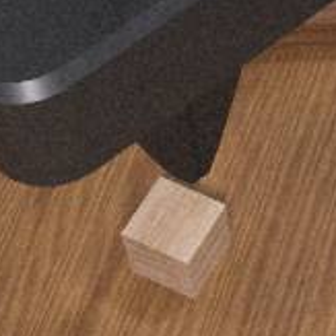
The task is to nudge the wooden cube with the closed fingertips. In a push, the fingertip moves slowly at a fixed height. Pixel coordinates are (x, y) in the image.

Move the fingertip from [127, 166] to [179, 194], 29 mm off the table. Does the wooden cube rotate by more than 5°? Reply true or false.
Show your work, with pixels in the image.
In the image, it goes mostly right.
The center of mass is at [177, 238]. Projected to the push's height, it's at [175, 226].
The push's line passes above the center of mass.
Pushing right, above the center of mass, turns it clockwise.
Answer: true
